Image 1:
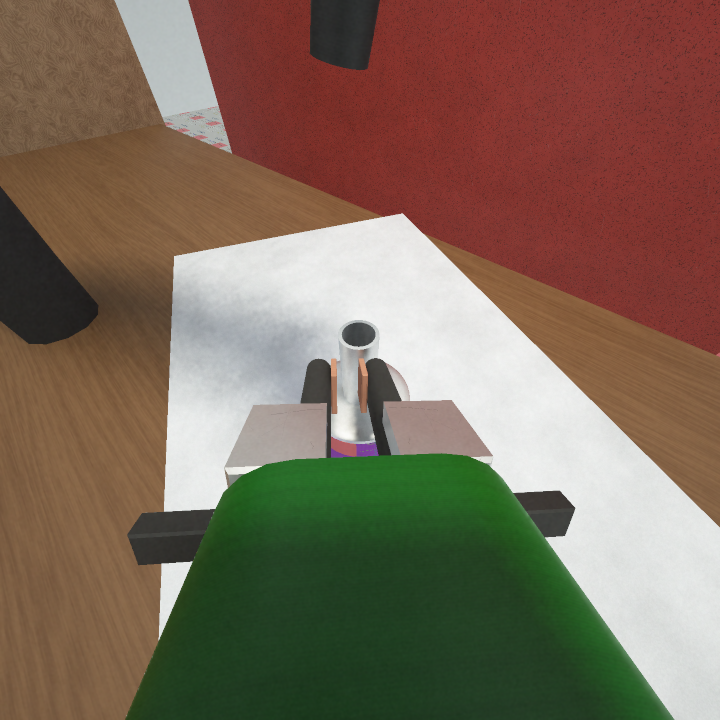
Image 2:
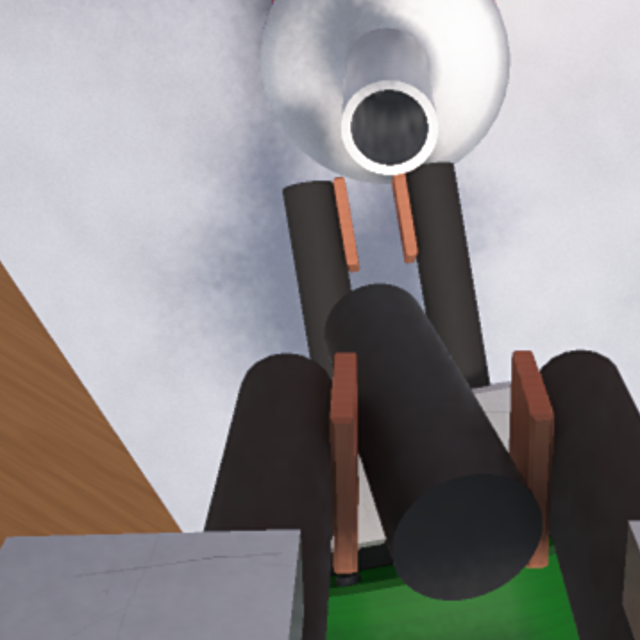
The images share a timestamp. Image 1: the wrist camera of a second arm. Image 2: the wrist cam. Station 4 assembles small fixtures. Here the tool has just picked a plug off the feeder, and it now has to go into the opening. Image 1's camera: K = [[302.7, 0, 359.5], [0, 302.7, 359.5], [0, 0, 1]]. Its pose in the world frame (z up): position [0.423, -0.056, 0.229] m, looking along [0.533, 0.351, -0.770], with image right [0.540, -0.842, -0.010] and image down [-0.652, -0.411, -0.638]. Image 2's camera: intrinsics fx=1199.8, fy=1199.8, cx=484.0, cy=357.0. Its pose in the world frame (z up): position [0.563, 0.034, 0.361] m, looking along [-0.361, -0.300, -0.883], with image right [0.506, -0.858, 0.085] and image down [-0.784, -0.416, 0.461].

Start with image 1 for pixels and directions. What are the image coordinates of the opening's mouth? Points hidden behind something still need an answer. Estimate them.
(358, 334)
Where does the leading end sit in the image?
(339, 59)
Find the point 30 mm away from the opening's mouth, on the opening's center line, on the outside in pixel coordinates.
(357, 278)
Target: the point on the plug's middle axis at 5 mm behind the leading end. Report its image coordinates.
(342, 28)
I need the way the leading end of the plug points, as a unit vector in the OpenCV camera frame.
[-0.19, 0.59, 0.79]
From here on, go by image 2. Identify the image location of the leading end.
(375, 329)
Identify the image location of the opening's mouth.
(389, 128)
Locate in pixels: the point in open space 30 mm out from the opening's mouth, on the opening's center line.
(392, 178)
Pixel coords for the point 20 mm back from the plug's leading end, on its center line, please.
(410, 408)
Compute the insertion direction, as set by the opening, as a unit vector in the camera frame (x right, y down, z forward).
[-0.08, -0.46, 0.88]
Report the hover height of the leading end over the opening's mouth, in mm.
89.2
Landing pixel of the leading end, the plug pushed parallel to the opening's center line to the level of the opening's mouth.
(373, 129)
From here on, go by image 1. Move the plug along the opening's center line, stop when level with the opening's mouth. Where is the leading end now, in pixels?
(351, 334)
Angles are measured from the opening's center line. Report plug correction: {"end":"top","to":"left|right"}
{"end":"top","to":"left"}
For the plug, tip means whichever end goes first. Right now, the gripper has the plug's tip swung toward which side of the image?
Left
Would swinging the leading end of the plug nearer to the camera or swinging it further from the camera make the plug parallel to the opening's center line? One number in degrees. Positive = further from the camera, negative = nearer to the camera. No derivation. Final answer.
-3.2
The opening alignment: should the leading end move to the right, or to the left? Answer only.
Right
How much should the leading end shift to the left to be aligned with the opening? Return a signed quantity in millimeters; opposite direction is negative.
-3.3
